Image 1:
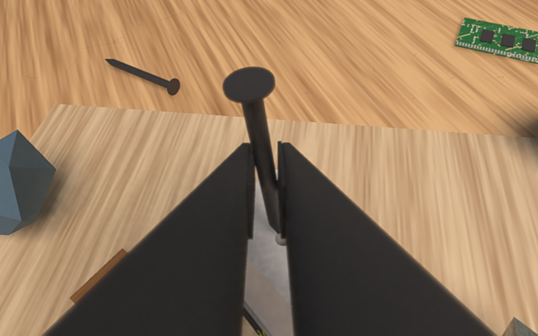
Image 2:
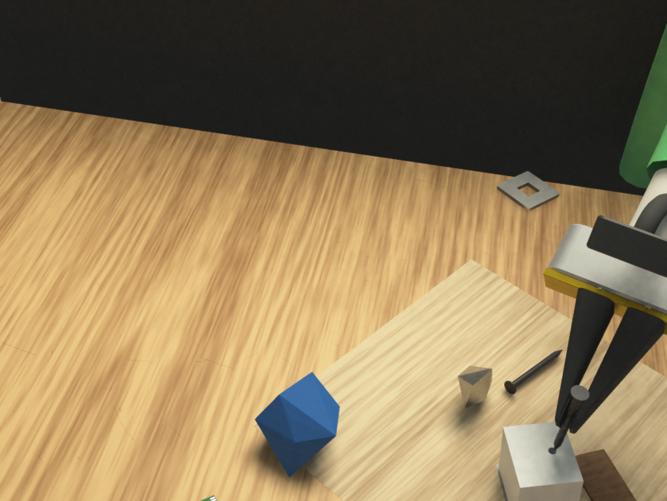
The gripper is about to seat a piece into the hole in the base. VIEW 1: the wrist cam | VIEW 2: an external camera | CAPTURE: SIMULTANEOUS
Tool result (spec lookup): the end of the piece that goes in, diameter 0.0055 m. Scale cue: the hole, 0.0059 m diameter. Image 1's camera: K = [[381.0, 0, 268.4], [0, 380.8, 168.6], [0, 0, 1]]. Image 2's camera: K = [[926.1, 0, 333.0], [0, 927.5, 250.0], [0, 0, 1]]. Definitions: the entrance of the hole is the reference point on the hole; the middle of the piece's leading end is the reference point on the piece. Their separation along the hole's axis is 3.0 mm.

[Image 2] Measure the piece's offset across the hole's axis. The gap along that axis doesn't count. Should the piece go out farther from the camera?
Yes
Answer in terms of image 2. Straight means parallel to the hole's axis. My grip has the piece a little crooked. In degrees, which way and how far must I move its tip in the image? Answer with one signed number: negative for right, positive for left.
-8°
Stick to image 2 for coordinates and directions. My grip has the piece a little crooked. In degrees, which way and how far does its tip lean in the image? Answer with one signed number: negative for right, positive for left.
8°
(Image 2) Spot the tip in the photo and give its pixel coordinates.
(554, 449)
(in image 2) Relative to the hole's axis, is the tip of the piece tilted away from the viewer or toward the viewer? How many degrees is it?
away, 2°
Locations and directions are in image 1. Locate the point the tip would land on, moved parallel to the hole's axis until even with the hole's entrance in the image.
(278, 237)
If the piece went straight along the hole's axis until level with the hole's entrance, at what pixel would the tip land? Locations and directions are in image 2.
(554, 452)
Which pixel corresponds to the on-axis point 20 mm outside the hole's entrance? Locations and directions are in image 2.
(555, 433)
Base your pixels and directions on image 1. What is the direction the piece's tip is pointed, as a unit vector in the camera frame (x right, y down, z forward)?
[0.12, 0.63, 0.76]
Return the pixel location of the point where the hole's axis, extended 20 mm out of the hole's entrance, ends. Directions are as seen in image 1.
(286, 208)
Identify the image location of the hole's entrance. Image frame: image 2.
(552, 450)
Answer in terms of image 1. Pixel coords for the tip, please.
(278, 233)
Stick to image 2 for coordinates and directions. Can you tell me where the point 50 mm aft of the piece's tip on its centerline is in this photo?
(572, 408)
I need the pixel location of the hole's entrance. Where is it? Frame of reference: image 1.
(283, 238)
